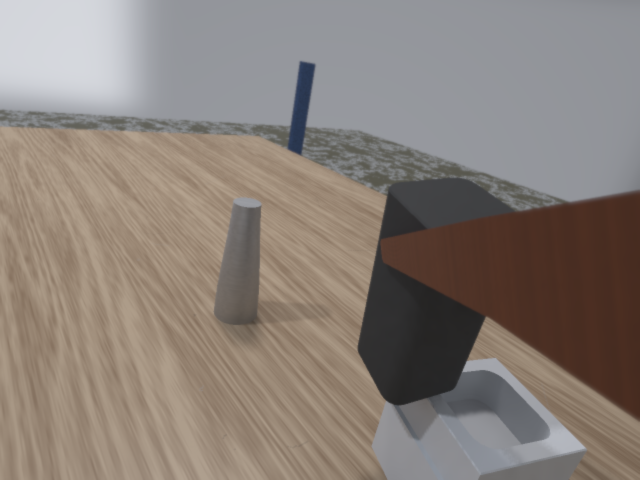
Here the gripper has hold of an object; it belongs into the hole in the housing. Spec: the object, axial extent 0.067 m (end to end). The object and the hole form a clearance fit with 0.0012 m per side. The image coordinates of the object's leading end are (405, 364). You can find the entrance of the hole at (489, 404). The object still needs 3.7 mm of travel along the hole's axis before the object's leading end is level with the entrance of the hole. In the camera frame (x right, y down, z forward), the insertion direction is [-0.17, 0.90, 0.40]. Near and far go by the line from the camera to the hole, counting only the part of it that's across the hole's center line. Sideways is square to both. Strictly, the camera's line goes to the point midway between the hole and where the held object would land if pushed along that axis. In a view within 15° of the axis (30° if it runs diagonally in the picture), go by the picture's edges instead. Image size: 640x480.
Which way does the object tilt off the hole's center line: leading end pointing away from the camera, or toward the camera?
away
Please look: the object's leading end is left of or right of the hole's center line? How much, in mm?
left, 31 mm
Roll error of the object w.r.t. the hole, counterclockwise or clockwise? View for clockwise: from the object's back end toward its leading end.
counterclockwise
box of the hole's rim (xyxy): [426, 368, 559, 452]
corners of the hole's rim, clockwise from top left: (426, 376), (494, 368), (559, 436), (483, 452)
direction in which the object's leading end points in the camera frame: [-0.08, 0.83, 0.56]
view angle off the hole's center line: 53°
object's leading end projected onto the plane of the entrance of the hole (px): (402, 372)
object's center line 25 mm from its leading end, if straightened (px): (424, 307)
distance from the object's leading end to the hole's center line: 31 mm
